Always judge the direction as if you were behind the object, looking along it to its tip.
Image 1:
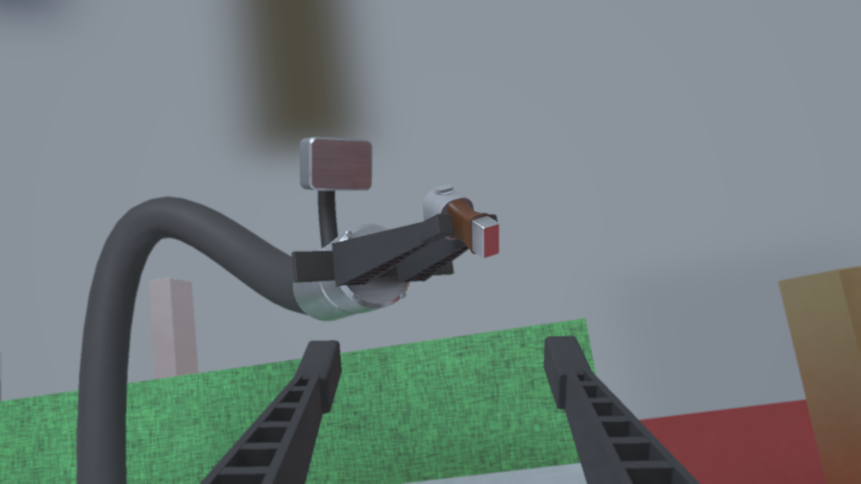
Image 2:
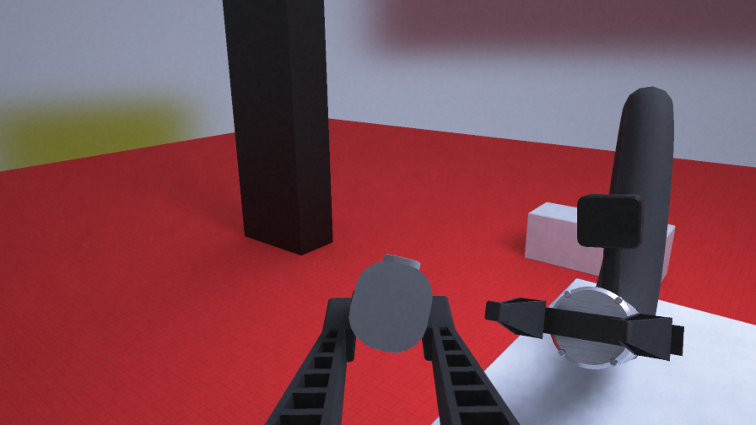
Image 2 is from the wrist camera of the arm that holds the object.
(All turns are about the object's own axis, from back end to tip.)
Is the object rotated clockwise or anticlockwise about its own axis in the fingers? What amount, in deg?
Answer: clockwise, 15°
